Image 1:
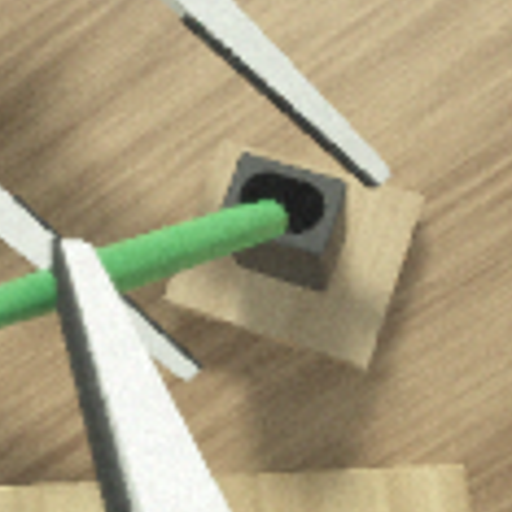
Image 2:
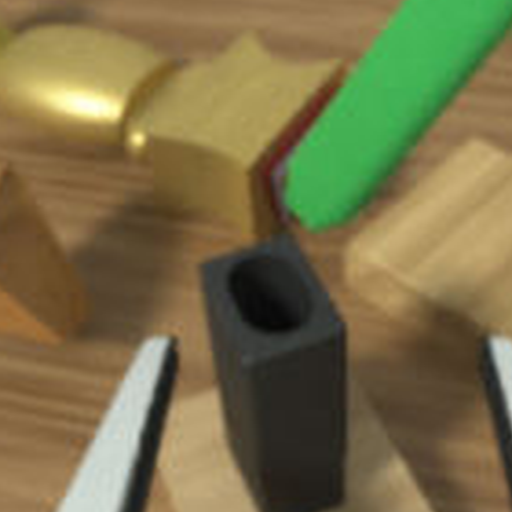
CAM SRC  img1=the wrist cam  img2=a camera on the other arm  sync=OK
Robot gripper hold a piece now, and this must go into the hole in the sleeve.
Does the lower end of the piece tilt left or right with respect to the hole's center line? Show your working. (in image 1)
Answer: Lower end at (267, 217)
50 mm back along its center line: (75, 282)
If it were straight, that would be at (240, 119)
The difference has a component of 181.9 px left
At about 9.56 px/mm, that's 181.9 / 9.56 = 19.0 mm
Its top leans asin(19.0 / 50) = 22° that way, so its lower end points right
Answer: Right
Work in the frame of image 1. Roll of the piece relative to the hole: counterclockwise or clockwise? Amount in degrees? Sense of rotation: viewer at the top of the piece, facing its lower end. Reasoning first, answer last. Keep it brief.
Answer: Across its lower end, its midline runs from (265, 206) to (269, 227)
Matched to the hole, that would run from (269, 207) to (264, 227)
So it's rolled about 25° counterclockwise
Answer: Counterclockwise, 25°
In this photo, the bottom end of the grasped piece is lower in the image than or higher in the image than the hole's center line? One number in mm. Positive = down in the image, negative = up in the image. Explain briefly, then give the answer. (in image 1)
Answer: Lower end at (267, 217), hole at (281, 202)
Gap along the axis ≈ 10.6 mm
Pushed straight in, it lands at (271, 231)
Its miss has a component of 28.7 px down in the image
Scale that way ≈ 6.53 px/mm
Offset = 28.7 / 6.53 = 4.4 mm
Answer: 4.4
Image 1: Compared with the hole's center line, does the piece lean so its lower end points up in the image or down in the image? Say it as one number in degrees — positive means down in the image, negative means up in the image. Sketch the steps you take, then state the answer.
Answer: Lower end at (267, 217)
50 mm back along its center line: (75, 282)
If it were straight, that would be at (240, 119)
The difference has a component of 136.7 px down in the image
At about 9.08 px/mm, that's 136.7 / 9.08 = 15.1 mm
Its top leans asin(15.1 / 50) = 18° that way, so its lower end points up in the image
Answer: -18
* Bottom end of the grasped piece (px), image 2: (306, 211)
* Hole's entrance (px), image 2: (269, 292)
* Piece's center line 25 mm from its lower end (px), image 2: (435, 43)
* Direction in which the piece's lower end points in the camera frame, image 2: [-0.47, 0.55, 0.69]
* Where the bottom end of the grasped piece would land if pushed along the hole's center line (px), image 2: (309, 279)
